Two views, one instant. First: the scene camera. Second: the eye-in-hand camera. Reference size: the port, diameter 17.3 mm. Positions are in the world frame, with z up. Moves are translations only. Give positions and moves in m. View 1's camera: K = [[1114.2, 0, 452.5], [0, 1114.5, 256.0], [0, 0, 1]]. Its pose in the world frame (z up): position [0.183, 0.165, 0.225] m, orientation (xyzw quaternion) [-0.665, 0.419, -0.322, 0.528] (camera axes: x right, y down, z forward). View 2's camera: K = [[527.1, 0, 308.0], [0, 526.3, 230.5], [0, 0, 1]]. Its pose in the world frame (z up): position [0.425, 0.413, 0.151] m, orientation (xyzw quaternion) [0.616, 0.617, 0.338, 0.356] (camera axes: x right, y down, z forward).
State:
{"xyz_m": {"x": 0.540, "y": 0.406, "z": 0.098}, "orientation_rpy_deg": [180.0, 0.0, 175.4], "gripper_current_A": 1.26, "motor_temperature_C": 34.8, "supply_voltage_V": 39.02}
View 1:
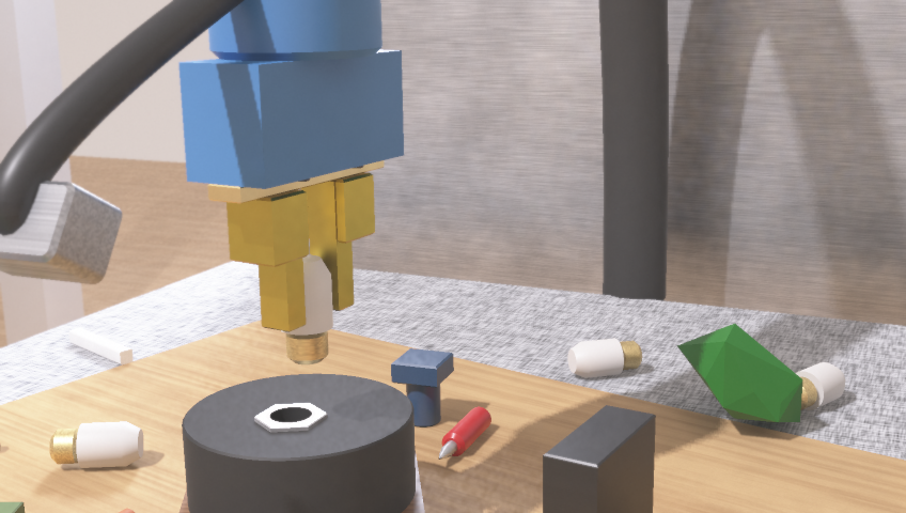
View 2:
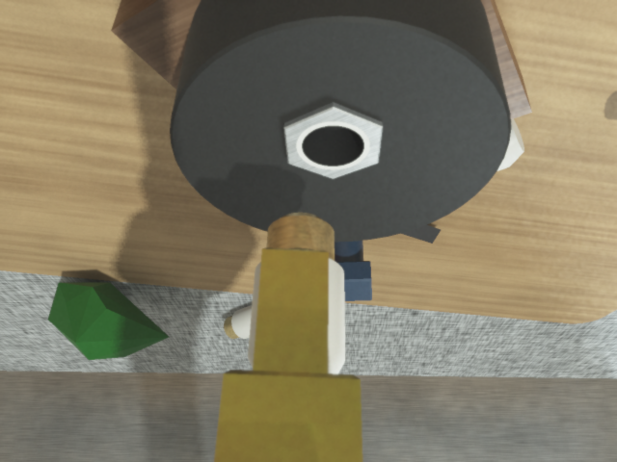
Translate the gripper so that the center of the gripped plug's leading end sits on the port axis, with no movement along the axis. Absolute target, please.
{"x": 0.538, "y": 0.414, "z": 0.098}
